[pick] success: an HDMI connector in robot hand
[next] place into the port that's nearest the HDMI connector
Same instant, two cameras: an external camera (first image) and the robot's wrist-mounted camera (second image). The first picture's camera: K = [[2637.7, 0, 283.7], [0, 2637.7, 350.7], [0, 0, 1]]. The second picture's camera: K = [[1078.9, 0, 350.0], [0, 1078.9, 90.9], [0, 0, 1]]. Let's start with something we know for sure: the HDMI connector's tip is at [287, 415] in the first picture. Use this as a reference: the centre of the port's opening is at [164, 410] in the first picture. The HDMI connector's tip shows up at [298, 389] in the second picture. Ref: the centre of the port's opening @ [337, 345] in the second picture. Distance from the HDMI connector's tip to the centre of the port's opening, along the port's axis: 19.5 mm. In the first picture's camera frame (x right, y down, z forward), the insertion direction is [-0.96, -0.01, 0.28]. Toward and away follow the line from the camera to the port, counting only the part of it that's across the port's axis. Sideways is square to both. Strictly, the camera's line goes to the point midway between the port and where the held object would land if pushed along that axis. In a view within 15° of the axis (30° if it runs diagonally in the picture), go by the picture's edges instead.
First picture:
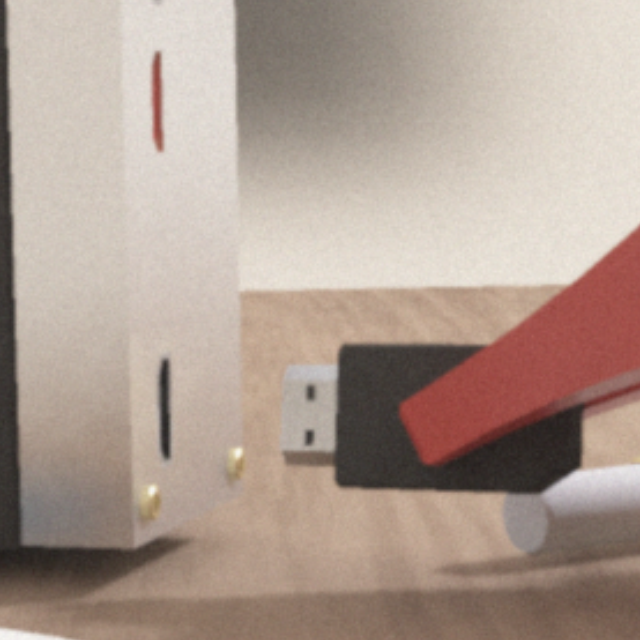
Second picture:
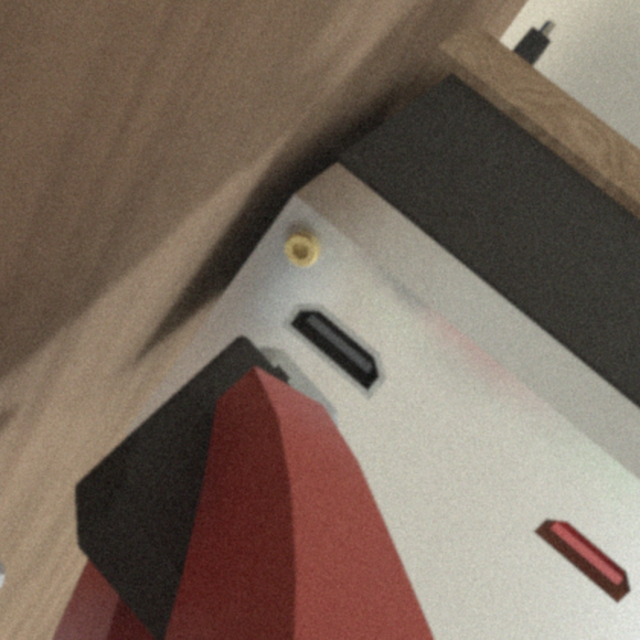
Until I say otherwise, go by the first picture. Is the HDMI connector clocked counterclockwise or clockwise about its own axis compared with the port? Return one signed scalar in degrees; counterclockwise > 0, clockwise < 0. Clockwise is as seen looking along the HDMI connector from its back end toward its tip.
-9
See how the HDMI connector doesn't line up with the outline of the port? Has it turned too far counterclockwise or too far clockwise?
clockwise
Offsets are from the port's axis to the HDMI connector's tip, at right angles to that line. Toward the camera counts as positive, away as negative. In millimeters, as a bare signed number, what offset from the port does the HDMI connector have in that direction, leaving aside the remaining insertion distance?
4
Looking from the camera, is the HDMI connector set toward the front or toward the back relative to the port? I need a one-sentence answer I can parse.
It is set toward the front.
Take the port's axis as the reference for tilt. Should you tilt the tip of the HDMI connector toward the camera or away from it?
toward
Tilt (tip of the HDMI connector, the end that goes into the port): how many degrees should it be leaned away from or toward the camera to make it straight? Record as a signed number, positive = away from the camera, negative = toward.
-6°
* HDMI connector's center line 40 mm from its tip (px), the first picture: [564, 420]
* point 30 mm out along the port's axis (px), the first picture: [368, 412]
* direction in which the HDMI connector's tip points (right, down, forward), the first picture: [-0.92, -0.01, 0.38]
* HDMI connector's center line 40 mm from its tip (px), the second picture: [151, 566]
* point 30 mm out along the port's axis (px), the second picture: [244, 455]
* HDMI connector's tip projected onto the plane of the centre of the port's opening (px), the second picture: [353, 325]
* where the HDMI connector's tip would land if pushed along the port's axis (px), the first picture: [154, 413]
